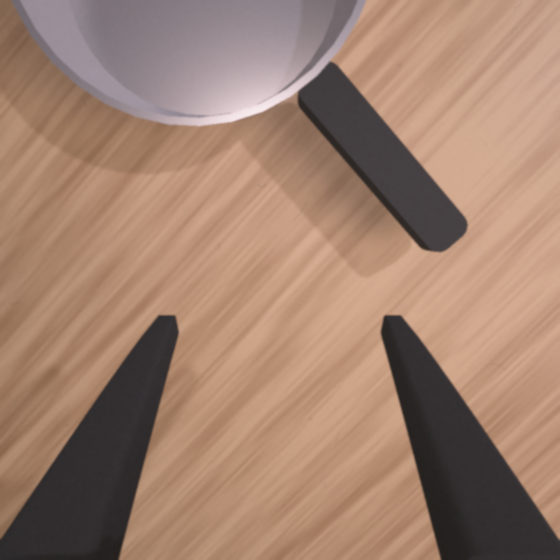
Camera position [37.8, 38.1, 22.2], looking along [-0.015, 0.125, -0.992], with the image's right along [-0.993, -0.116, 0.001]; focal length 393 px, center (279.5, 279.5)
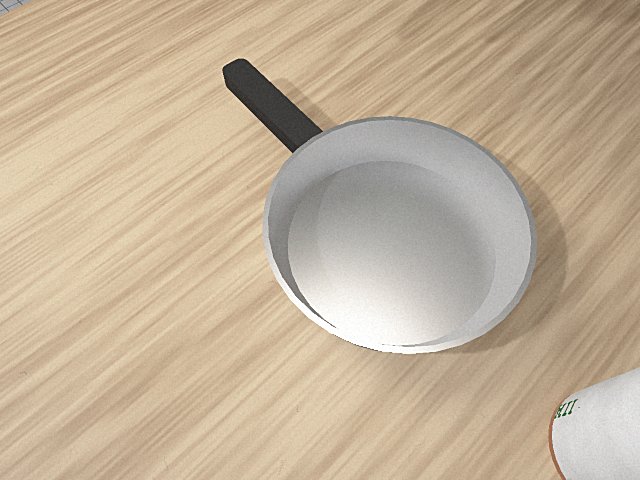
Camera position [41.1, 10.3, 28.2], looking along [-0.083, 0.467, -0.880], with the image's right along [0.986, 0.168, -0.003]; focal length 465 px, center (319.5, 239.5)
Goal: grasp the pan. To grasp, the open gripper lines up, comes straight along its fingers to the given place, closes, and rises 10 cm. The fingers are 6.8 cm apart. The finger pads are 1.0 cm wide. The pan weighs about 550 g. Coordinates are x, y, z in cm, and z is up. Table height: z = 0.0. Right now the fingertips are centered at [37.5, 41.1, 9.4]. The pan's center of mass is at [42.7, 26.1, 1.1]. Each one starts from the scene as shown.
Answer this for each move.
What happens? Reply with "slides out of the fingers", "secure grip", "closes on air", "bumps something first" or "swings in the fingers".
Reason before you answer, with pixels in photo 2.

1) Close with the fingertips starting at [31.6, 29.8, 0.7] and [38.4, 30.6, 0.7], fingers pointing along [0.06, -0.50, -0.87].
Open fingertips: [238, 168] and [331, 172]
Their height above the table: 0.7 cm
Way in: a finger hits the pan at [338, 126].
Answer: bumps something first

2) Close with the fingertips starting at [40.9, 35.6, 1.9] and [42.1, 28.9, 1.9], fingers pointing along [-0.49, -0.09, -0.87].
Open fingertips: [374, 114] and [381, 189]
Their height above the table: 1.9 cm
Way in: clear.
The fingers overlap it by 2.3 cm from their tips.
Width at the pads: 0.9 cm
Once gripped, the pads press on it about 10° from head-on.
Weight: about 550 g
Center of mass: [385, 231]
That's more twist than the pads can resist.
Answer: swings in the fingers
